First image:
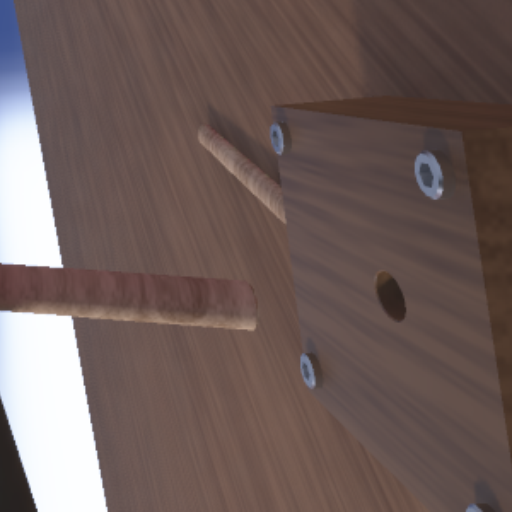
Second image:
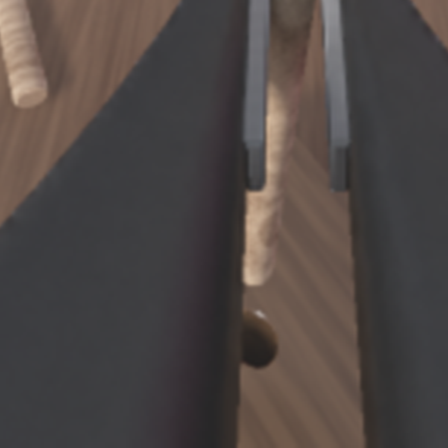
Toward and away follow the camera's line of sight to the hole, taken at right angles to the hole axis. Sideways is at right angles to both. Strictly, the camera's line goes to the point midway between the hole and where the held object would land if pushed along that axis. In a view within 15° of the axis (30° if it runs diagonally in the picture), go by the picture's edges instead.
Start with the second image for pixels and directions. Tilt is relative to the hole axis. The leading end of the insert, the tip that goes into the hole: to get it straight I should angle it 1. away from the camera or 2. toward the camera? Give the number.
1
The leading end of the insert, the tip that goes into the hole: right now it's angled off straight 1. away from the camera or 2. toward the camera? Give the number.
2
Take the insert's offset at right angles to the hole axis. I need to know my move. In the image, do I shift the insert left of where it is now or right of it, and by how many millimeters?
Left of it, 0.7 mm
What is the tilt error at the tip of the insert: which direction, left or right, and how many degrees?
Left, 7.6°
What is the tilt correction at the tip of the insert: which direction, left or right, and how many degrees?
Right, 7.6°
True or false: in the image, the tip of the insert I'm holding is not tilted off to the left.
False
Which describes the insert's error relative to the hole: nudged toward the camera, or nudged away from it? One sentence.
It's nudged toward the camera.
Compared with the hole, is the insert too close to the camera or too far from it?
Too close
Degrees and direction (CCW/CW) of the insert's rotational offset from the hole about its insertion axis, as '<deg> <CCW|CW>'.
34.4 CW
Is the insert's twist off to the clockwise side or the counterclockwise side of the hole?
clockwise
